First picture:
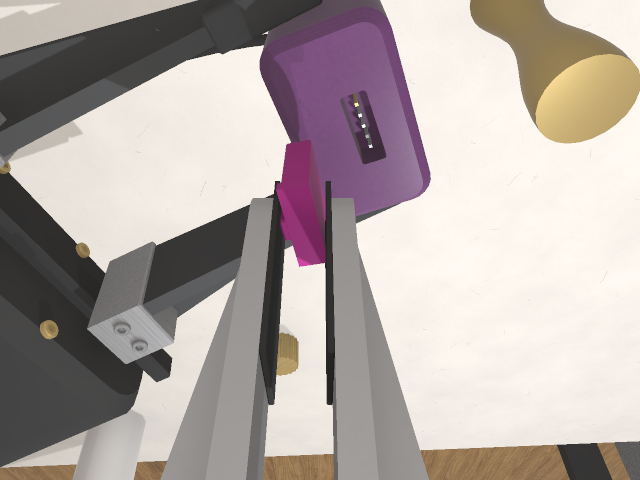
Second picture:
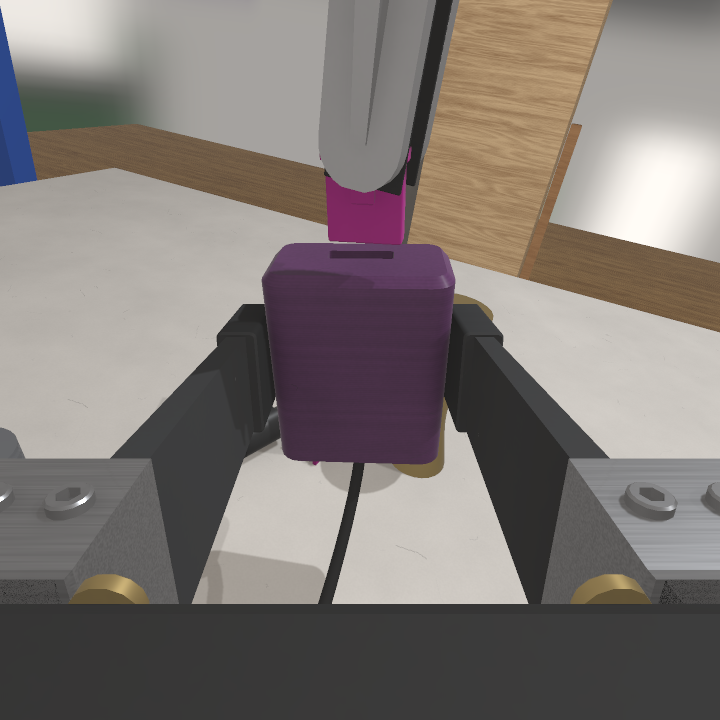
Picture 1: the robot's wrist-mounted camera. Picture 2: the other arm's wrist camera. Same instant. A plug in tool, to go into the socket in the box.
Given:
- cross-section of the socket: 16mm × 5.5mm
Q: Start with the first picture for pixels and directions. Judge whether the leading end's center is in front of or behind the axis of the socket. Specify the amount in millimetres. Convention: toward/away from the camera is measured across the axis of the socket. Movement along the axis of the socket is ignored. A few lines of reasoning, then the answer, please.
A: The first picture: leading end at [306, 175], socket at [364, 129]
The second picture: leading end at [366, 239], socket at [361, 254]
Let g be the gap along the axis, d the offset away from the first picture's camera, and s the offset to the right in the first picture
s ≈ -12.3 mm
In the first picture it looks 6.9 mm out along the axis: 0.43 g + 0.89 d + 0.12 s = 6.9
In the second picture it looks 3.0 mm out along the axis: 0.94 g - 0.11 d + 0.31 s = 3.0
Solving: g = 7.9 mm, d = 5.6 mm
Final answer: behind, 5.6 mm
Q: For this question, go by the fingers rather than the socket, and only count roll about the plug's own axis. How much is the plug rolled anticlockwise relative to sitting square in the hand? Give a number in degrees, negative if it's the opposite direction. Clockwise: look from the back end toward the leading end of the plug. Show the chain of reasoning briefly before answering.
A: Across its leading end, its midline runs from [294, 177] to [318, 173]
Square in the fingers, that would run from [294, 175] to [319, 175]
So it's rolled about 11° anticlockwise
Final answer: 11
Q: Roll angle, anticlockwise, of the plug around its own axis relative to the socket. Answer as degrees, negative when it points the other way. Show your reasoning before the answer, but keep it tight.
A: Across its leading end, its midline runs from [294, 177] to [318, 173]
Matched to the socket, that would run from [295, 179] to [318, 171]
So it's rolled about 9° clockwise
Final answer: -9
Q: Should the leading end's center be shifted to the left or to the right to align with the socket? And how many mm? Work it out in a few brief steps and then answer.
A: Leading end at [306, 175], socket at [364, 129]
Gap along the axis ≈ 7.9 mm
Pushed straight in, it lands at [307, 156]
Its miss has a component of 57.9 px to the left
Scale that way ≈ 4.73 px/mm
Offset = 57.9 / 4.73 = 12.2 mm
Final answer: right, 12.2 mm
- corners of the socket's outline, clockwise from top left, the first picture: [339, 98], [365, 89], [387, 157], [363, 165]
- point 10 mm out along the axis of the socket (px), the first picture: [367, 151]
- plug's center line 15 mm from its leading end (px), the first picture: [304, 218]
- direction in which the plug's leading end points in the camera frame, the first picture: [0.01, -0.61, 0.79]
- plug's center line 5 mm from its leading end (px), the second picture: [366, 216]
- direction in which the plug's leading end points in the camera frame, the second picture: [0.01, 0.85, 0.53]
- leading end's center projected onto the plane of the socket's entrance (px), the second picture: [366, 275]
